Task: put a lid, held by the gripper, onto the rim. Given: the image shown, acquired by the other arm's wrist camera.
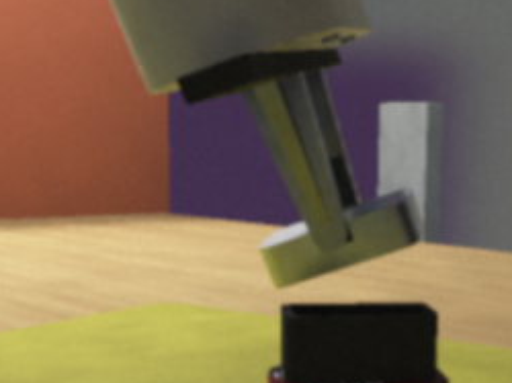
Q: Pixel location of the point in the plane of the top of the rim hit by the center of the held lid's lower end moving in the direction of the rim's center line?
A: (351, 294)

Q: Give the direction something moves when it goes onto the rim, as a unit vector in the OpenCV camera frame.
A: [-0.03, 0.99, 0.14]

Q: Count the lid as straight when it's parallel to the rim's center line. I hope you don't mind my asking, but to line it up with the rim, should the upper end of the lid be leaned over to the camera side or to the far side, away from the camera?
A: Far side

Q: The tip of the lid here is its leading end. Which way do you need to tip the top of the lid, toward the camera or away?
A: away

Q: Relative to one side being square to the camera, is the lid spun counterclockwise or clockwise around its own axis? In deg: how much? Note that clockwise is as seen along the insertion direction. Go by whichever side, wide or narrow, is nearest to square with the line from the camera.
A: clockwise, 12°

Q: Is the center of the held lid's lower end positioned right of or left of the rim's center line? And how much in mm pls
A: left, 2.3 mm

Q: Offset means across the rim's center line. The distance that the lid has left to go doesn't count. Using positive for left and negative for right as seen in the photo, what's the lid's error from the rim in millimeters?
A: +2.3 mm

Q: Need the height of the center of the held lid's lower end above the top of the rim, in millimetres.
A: 11.3 mm

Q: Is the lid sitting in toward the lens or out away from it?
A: out

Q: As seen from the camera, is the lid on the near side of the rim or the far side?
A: far

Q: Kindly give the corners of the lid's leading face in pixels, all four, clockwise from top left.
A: (288, 269), (425, 224), (422, 243), (271, 292)

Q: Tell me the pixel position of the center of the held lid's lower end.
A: (351, 257)

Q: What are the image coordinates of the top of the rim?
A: (359, 309)

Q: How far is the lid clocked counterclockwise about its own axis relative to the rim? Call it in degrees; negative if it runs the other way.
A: -17

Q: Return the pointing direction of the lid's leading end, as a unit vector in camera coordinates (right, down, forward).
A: [0.32, 0.91, 0.25]

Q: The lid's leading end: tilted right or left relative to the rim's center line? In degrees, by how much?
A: right, 21°

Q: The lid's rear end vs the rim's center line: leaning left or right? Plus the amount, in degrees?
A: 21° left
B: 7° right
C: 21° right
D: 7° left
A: A

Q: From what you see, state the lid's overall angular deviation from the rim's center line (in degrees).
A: 22°
